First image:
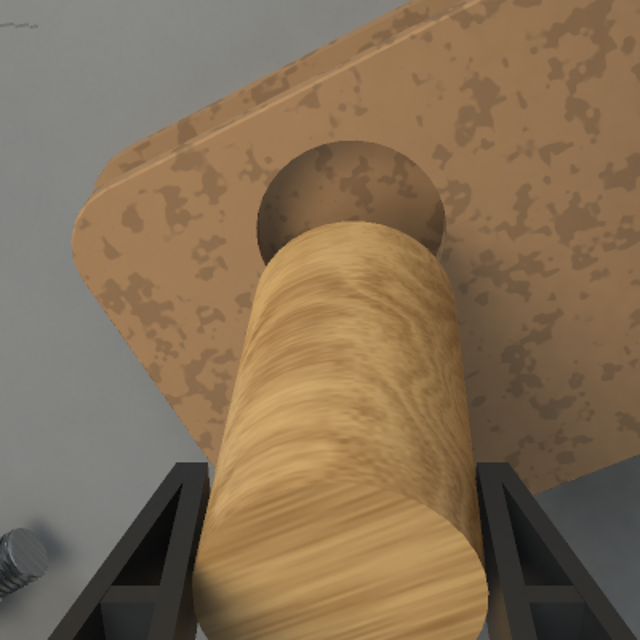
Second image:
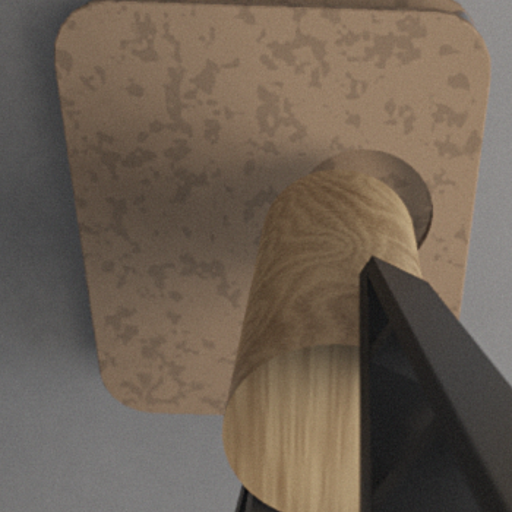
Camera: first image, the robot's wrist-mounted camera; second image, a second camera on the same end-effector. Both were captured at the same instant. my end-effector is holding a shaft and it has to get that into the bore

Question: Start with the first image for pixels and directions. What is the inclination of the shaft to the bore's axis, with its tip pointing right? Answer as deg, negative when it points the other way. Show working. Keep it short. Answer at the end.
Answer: Tip at (354, 314)
50 mm back along its center line: (343, 524)
If it were straight, that would be at (358, 518)
The difference has a component of 15.7 px left
At about 8.74 px/mm, that's 15.7 / 8.74 = 1.8 mm
Its rear end leans asin(1.8 / 50) = 2° that way, so its tip points right
Final answer: +2

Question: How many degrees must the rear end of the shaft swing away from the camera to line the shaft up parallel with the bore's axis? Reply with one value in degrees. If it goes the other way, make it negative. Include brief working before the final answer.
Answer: If it were straight, the shaft would be seen about 28° from end-on
It's seen about 29° from end-on
Its rear end leans 29 - 28 = 1° farther from the camera, so its tip points closer to the camera
Final answer: -1

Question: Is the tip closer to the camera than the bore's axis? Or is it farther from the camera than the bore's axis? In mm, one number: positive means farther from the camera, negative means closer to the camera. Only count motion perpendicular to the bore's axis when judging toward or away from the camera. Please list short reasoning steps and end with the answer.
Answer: The first image: tip at (354, 314), bore at (351, 232)
The second image: tip at (337, 241), bore at (363, 214)
Let g be the gap along the axis, d the offset away from the first image's camera, and s the offset to the right in the first image
s ≈ 0.3 mm
In the first image it looks 12.5 mm out along the axis: 0.4 g + 0.92 d = 12.5
In the second image it looks 5.1 mm out along the axis: 0.44 g - 0.46 d + 0.77 s = 5.1
Solving: g = 17.4 mm, d = 6.0 mm
Final answer: +6.0
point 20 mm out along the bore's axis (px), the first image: (352, 286)
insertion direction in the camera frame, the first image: [0.00, -0.52, 0.85]
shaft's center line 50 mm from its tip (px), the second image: (336, 385)
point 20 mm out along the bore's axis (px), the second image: (365, 258)
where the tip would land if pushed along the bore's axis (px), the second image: (338, 204)
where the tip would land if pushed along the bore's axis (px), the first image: (353, 266)

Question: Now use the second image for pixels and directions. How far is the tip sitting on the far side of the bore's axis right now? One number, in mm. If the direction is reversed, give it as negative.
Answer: -2.7

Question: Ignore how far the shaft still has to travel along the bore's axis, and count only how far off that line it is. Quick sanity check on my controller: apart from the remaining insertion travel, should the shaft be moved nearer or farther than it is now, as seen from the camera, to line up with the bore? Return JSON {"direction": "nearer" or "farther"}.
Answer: {"direction": "farther"}
